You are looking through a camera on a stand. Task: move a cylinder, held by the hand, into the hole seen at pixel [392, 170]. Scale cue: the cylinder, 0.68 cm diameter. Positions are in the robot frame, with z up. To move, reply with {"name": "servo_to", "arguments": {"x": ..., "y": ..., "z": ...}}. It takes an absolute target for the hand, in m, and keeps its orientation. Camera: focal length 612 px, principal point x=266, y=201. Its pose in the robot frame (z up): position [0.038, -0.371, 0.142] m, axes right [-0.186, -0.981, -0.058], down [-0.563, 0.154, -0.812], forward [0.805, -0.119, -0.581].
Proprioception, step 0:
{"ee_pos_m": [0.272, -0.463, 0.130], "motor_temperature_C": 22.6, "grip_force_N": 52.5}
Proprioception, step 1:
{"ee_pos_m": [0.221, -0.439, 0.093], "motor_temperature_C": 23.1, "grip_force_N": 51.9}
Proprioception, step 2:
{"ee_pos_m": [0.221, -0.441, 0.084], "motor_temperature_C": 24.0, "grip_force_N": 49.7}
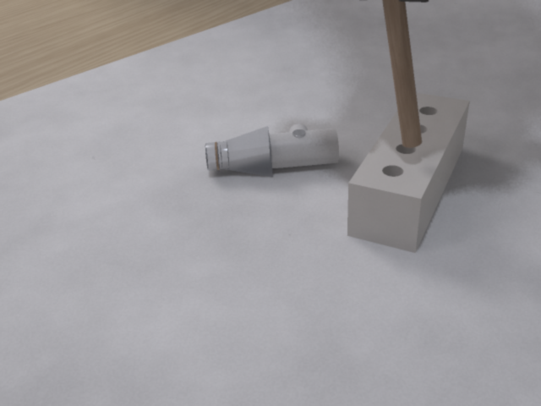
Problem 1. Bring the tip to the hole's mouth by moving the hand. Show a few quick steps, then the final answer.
Now at [0.221, -0.441, 0.084]
Move by [-0.004, 0.008, -0.008]
x: 0.221 - 0.004 = 0.217
y: -0.441 + 0.008 = -0.433
z: 0.084 - 0.008 = 0.076
Answer: {"name": "servo_to", "arguments": {"x": 0.217, "y": -0.433, "z": 0.076}}
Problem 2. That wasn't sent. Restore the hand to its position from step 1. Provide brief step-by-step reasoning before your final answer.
Now at [0.221, -0.441, 0.084]
Move by [0.000, 0.002, 0.009]
x: 0.221 + 0.000 = 0.221
y: -0.441 + 0.002 = -0.439
z: 0.084 + 0.009 = 0.093
Answer: {"name": "servo_to", "arguments": {"x": 0.221, "y": -0.439, "z": 0.093}}
